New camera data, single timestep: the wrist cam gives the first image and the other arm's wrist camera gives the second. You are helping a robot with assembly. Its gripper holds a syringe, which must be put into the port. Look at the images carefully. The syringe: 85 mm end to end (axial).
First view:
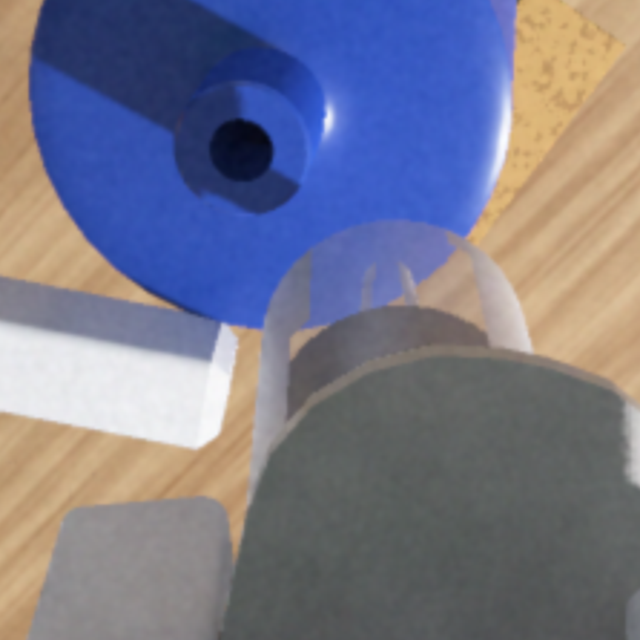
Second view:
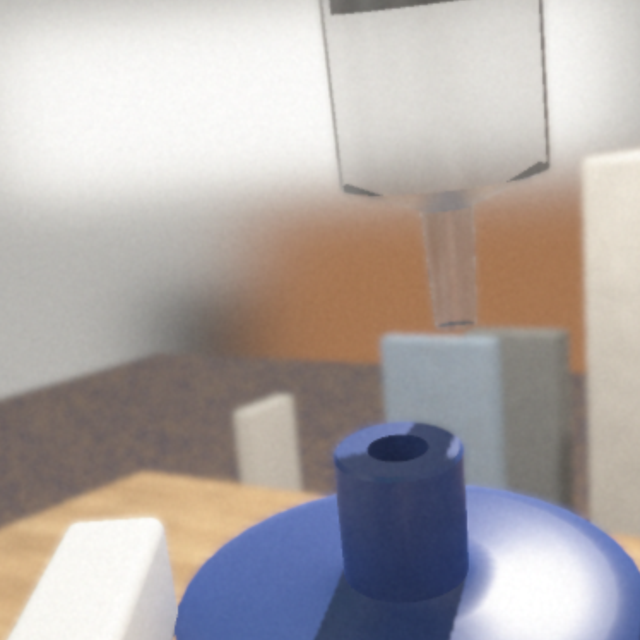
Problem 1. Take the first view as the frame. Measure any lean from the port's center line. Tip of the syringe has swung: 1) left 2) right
1
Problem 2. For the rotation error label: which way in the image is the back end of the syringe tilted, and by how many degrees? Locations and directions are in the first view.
Right, 5.4°
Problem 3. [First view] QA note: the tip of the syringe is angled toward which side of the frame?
Left
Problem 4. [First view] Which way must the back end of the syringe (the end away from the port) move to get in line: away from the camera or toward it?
Away from the camera
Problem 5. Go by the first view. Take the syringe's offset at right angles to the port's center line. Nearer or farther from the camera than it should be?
farther
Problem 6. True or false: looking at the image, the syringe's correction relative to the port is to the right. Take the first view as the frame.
False
